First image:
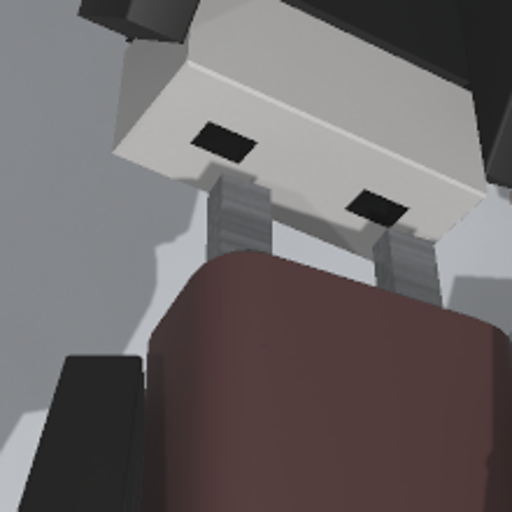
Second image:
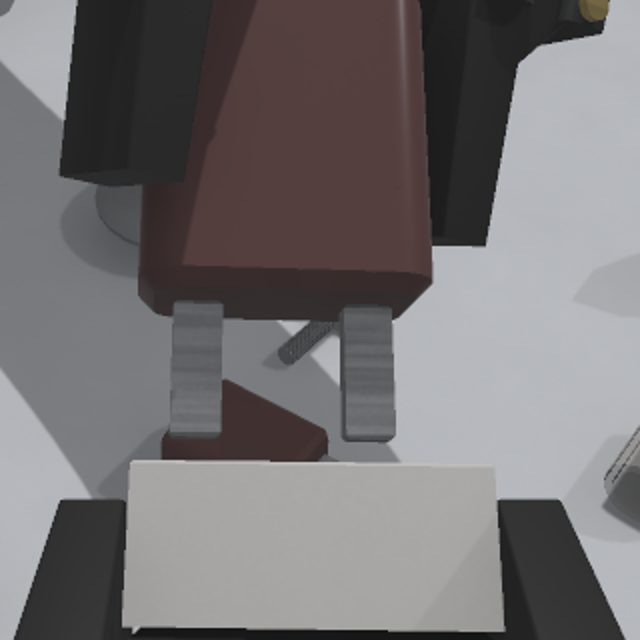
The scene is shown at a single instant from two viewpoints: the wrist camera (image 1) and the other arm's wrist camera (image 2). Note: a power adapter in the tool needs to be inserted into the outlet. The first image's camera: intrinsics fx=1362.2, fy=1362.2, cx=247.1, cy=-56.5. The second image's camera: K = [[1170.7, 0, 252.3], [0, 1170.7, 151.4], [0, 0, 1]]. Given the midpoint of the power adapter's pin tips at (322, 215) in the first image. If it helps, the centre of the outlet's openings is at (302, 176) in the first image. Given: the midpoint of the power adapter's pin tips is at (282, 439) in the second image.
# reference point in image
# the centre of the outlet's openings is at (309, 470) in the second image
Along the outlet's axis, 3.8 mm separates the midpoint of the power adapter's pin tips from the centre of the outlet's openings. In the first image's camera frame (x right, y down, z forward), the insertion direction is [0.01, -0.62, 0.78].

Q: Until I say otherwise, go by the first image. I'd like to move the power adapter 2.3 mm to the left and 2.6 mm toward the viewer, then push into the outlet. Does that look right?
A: Not yet. Roll the power adapter 6° clockwise, as seen from its back end. Then make that move, and push it straight in.
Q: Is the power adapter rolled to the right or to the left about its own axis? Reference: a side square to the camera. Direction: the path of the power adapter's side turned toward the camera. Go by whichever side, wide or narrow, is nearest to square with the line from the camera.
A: right
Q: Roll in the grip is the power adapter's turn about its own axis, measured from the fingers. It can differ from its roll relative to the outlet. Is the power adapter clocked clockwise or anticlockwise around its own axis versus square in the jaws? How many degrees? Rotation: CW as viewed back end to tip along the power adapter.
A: clockwise, 26°
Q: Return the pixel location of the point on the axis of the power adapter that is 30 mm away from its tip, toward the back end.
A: (336, 439)
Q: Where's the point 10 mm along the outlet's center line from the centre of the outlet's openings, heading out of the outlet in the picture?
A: (303, 242)
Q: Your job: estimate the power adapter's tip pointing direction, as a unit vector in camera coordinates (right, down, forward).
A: [0.00, -0.61, 0.79]
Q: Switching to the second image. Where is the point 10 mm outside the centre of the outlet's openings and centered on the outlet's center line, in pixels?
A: (308, 389)
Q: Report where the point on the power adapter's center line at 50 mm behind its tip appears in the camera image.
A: (281, 74)
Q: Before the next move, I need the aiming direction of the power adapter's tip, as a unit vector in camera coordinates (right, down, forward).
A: [-0.01, 0.94, -0.34]
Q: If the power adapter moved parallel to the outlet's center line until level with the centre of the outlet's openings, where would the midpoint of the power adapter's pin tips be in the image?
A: (282, 471)
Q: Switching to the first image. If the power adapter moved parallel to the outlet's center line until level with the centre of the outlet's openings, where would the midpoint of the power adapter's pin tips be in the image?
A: (321, 190)
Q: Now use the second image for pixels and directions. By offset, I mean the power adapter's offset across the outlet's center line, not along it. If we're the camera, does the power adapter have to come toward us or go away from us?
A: toward us
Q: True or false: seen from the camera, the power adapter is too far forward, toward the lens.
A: False
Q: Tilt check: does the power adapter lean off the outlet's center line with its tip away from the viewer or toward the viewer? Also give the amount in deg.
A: away, 2°
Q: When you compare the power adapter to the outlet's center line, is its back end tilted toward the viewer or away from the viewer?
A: toward
